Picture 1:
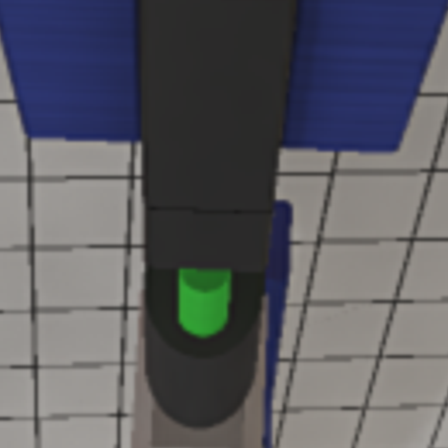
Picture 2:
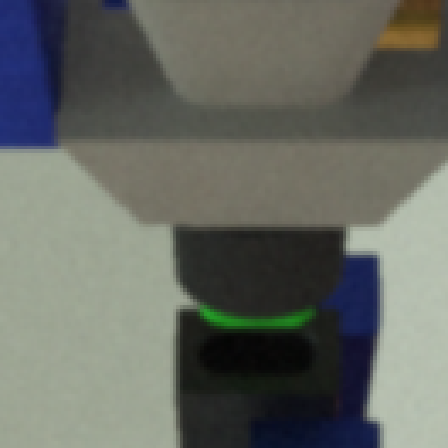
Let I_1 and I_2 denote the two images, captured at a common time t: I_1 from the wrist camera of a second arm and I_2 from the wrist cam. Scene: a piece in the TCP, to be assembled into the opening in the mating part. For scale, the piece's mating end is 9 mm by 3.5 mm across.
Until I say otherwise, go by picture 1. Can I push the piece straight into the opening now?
Yes. It's lined up and straight, so push it straight in.
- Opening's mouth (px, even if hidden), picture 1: (209, 178)
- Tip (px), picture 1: (206, 237)
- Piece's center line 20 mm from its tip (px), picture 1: (199, 384)
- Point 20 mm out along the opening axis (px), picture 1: (201, 341)
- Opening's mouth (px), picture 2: (257, 350)
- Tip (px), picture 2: (258, 306)
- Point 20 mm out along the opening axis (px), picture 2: (260, 199)
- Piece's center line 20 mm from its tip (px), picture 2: (261, 139)
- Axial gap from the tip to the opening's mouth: 6.5 mm
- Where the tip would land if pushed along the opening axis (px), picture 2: (257, 350)
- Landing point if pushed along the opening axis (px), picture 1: (209, 178)
